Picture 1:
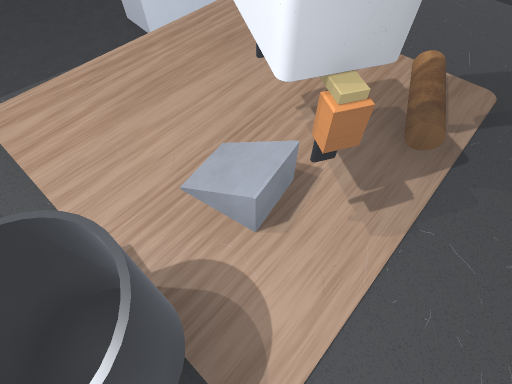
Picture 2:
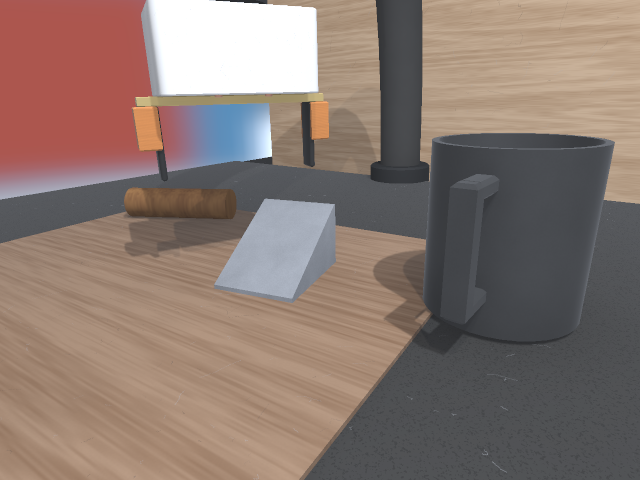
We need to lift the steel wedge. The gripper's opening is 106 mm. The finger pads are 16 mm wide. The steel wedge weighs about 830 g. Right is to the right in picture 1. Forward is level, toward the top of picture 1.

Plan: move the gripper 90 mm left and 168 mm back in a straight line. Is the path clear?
No.
